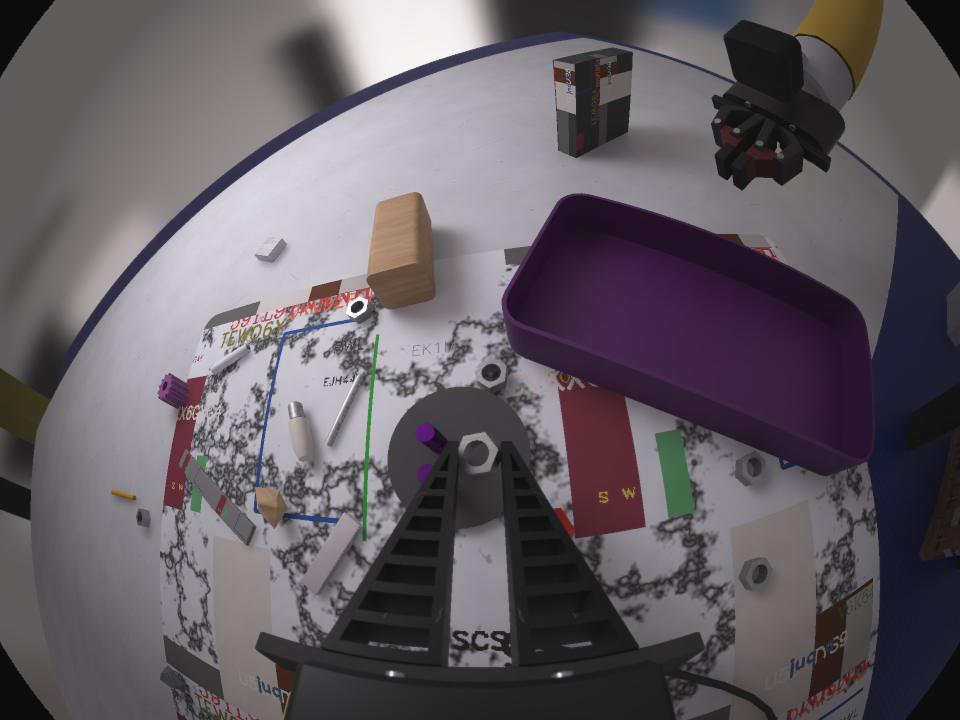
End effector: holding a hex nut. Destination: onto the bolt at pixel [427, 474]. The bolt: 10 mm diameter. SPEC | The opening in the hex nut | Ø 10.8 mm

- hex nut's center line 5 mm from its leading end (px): (479, 454)
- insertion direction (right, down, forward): [0.17, 0.46, 0.87]
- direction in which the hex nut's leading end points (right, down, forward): [0.34, 0.37, 0.87]
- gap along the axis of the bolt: 5.3 mm
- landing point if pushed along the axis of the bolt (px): (485, 458)
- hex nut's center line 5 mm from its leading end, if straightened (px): (481, 453)
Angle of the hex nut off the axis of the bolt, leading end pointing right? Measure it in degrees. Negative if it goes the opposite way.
9.9
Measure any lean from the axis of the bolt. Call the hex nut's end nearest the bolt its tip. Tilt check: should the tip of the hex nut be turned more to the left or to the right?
left
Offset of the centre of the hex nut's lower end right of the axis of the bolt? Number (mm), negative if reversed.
26.1
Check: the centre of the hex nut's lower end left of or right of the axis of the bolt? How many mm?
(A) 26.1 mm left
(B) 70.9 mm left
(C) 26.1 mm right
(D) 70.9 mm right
C
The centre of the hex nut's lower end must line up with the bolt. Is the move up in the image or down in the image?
down
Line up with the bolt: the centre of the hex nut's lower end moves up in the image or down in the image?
down
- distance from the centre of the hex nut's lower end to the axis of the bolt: 27.0 mm
